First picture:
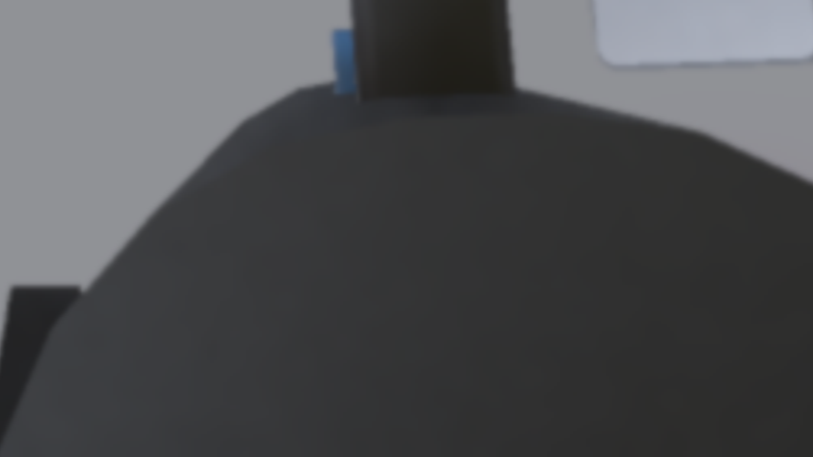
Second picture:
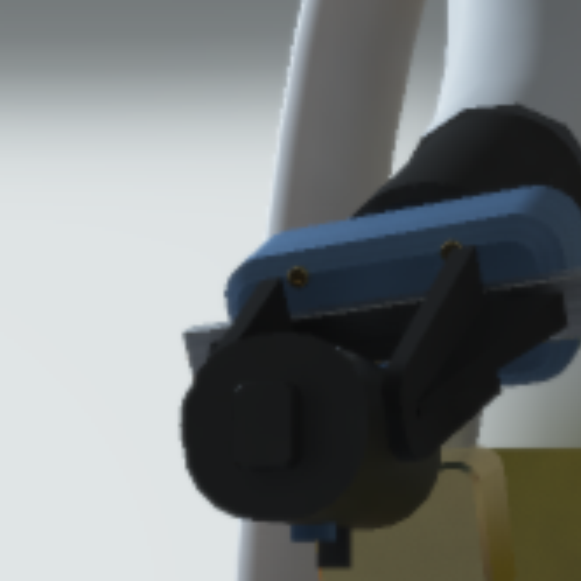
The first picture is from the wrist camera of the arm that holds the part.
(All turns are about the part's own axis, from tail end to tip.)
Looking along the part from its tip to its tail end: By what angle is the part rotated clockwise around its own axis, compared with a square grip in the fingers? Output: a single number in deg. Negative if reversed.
2.3
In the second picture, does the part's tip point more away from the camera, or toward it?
toward
